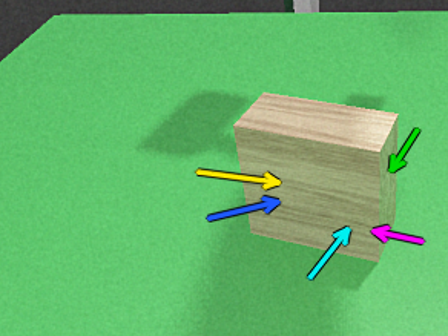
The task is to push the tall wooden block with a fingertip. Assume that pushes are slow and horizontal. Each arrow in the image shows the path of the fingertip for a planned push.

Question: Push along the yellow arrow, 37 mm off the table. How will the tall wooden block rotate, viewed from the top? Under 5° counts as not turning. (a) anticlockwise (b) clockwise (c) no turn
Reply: a

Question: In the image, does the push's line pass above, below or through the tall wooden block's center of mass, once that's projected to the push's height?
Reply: Below it

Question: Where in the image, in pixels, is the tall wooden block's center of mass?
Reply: (320, 176)

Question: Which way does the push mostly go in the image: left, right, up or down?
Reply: right
